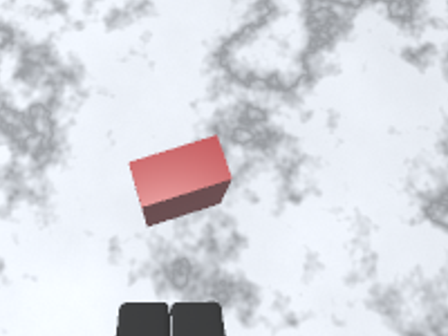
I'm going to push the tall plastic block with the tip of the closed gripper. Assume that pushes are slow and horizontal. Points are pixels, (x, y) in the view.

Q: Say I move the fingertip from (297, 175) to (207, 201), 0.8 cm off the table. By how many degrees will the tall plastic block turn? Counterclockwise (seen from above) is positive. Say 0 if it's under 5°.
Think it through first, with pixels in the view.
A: In the view, it goes mostly left.
The center of mass is at (179, 185). Projected to the push's height, it's at (178, 194).
The push's line passes below the center of mass.
Pushing left, below the center of mass, turns it clockwise.
Answer: -25
